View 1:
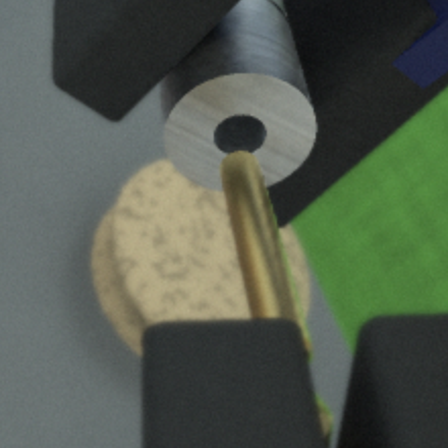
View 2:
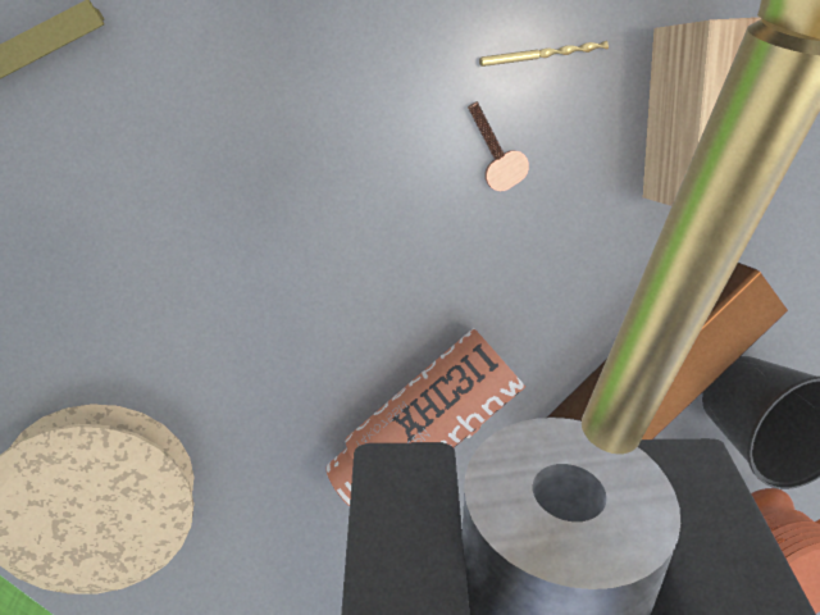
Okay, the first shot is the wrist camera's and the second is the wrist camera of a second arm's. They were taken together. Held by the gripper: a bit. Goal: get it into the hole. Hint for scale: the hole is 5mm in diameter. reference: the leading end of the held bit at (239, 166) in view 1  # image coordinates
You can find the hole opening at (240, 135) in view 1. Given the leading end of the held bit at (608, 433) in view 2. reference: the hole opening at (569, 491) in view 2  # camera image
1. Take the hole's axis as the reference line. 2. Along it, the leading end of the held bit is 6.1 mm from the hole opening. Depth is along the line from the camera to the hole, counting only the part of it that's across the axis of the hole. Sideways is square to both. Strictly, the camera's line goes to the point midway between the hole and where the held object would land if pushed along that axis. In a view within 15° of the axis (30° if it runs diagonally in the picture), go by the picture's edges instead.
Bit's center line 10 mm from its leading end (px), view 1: (255, 233)
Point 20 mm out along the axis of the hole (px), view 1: (269, 298)
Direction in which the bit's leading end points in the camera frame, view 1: [-0.05, -0.46, 0.89]
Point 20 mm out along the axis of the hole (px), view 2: (620, 228)
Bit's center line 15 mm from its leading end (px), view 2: (704, 234)
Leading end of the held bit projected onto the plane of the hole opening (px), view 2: (594, 497)
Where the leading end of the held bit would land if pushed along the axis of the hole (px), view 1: (231, 123)

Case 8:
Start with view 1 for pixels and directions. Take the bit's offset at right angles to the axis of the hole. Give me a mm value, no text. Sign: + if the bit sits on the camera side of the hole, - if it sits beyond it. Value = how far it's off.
2

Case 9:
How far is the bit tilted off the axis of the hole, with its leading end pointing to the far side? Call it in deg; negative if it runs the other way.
9

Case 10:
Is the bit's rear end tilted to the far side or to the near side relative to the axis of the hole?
Near side

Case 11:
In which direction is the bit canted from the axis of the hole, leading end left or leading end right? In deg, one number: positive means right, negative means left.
-2

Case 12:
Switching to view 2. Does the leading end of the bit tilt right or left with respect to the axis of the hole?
Left

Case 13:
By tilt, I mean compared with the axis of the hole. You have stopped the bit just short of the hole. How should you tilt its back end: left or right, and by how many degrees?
Left, 8°
